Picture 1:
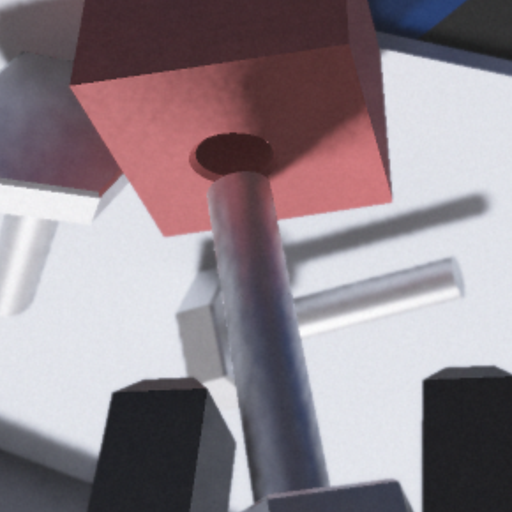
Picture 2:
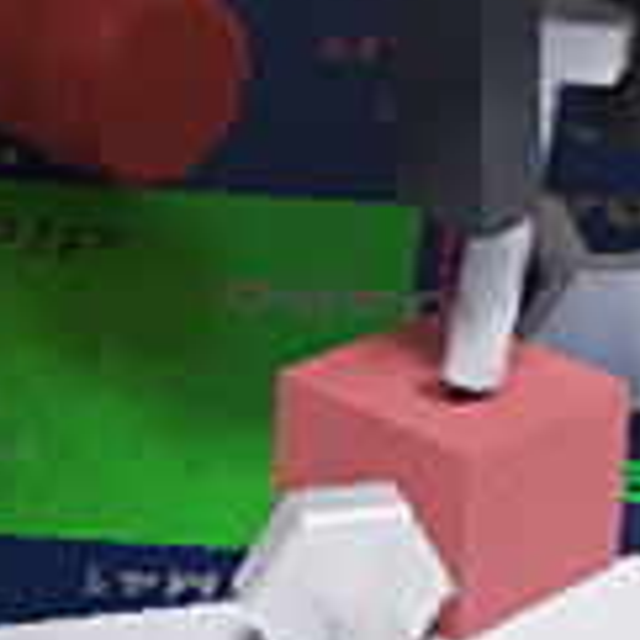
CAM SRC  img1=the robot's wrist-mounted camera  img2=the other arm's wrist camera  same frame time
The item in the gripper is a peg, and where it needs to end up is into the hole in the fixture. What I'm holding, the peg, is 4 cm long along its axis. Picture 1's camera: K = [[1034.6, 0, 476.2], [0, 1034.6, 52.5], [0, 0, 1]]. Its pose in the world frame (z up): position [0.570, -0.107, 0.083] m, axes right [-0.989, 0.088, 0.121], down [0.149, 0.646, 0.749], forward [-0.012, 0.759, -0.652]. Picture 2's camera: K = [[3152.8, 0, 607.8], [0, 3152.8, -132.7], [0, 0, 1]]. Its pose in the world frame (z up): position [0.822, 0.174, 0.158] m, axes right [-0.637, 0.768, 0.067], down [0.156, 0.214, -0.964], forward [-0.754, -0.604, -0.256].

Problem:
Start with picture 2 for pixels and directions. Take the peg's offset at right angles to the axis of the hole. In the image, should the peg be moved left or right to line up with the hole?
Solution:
Left
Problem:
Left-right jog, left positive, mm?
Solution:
2 mm
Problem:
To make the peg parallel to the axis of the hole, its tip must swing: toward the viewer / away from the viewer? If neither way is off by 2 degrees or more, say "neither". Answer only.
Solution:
Away
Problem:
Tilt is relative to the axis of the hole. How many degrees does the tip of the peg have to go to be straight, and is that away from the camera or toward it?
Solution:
7°, away from the camera
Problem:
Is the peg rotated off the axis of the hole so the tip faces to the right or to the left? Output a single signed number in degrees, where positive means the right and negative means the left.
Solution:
-7
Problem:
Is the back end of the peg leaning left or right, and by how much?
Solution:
Right, 7°
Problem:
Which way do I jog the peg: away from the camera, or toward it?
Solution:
away
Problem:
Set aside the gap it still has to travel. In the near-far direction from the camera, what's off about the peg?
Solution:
It's too near the camera.
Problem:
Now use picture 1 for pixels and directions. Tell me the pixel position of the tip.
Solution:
(238, 190)
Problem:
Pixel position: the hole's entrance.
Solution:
(234, 159)
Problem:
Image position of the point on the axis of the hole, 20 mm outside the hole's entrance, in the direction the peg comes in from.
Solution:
(227, 346)
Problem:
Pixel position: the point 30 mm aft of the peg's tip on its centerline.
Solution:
(290, 484)
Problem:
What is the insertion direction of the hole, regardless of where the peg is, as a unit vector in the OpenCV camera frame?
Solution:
[-0.12, -0.75, 0.65]
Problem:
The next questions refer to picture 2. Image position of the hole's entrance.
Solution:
(453, 386)
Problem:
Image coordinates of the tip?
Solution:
(473, 378)
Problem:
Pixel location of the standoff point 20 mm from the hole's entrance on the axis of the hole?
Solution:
(464, 205)
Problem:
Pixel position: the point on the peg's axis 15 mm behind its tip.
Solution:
(499, 238)
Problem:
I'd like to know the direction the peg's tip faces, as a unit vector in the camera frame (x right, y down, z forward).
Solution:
[-0.18, 0.97, 0.14]
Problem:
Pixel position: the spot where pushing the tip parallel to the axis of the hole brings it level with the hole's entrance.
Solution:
(472, 395)
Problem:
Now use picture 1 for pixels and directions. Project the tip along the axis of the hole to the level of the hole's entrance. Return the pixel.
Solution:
(239, 175)
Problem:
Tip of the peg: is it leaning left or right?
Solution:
Left.
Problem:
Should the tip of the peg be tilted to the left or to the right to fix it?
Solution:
The tip should be tilted to the right.
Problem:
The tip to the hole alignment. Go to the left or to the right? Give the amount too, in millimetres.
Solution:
Left, 1 mm
